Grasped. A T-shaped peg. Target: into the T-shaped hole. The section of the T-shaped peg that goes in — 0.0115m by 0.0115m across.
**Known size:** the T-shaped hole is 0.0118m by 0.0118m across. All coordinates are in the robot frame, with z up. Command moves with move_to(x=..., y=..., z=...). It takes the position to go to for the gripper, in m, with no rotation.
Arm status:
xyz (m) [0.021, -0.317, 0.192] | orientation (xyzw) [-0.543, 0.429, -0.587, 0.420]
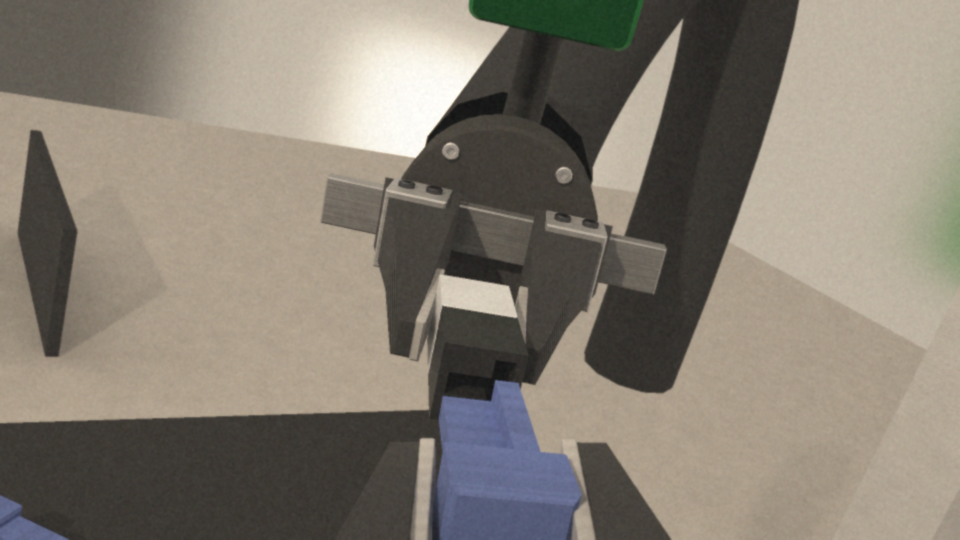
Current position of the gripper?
[0.021, -0.317, 0.192]
